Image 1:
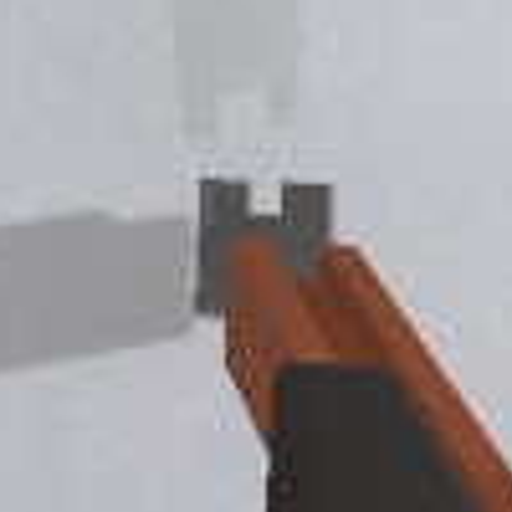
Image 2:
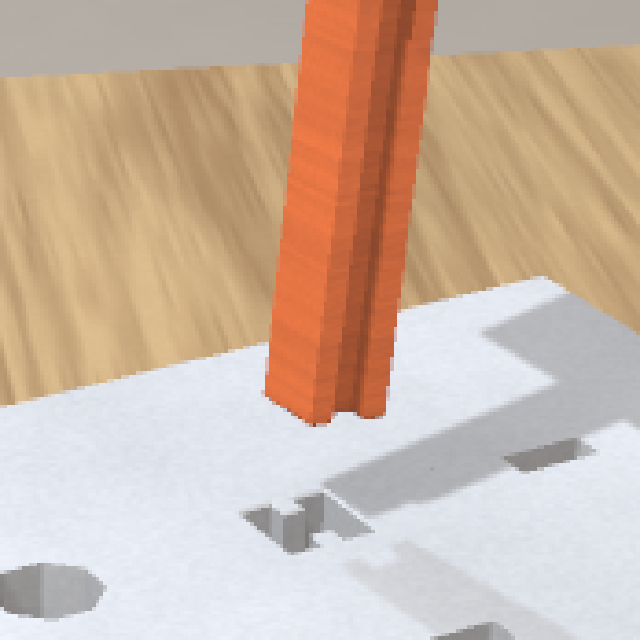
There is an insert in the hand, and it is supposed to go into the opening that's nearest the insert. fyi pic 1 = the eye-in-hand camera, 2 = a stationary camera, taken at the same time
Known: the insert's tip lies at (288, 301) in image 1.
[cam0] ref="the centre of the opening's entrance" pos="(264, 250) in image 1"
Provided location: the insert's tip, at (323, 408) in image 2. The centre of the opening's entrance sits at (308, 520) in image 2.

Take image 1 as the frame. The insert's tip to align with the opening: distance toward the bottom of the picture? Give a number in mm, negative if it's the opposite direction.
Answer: -0.5
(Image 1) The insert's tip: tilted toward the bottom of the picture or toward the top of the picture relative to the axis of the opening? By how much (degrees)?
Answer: Up, 3 degrees
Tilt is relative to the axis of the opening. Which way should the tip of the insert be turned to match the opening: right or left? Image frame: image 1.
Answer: Left
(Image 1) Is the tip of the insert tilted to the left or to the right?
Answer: The tip is tilted to the right.
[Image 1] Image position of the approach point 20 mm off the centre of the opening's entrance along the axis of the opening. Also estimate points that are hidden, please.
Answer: (378, 345)
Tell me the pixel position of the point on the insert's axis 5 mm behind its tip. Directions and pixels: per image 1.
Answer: (305, 330)
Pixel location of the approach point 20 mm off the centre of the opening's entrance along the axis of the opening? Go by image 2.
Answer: (315, 292)
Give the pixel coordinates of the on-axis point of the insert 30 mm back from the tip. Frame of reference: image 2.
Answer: (367, 34)
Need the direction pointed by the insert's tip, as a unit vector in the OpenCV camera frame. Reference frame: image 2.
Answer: [-0.08, 0.89, 0.44]
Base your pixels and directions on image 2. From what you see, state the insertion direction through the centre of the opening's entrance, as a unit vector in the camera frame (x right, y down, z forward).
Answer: [0.01, 0.84, 0.53]
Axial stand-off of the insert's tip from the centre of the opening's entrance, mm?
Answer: 9.4 mm
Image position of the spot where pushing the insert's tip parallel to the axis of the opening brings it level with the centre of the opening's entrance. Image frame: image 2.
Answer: (319, 513)
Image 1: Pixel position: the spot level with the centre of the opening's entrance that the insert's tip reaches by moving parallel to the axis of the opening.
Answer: (239, 259)
